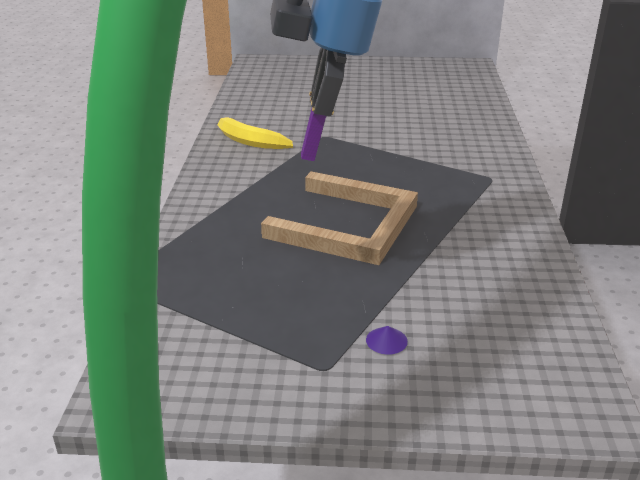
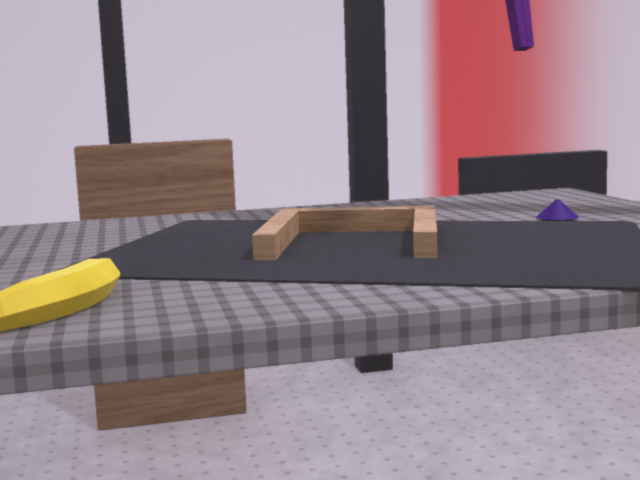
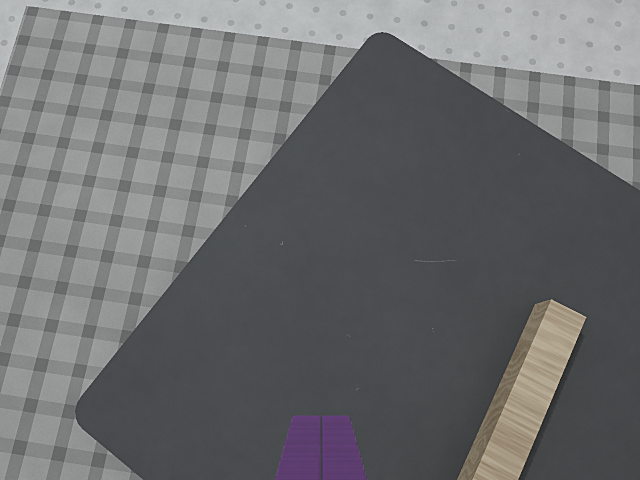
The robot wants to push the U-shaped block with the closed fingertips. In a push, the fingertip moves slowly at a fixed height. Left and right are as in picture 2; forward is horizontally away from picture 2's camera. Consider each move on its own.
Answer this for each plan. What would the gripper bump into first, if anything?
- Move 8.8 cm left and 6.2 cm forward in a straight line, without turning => Nothing
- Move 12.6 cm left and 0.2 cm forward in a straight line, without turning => Nothing
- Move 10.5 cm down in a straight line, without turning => Nothing
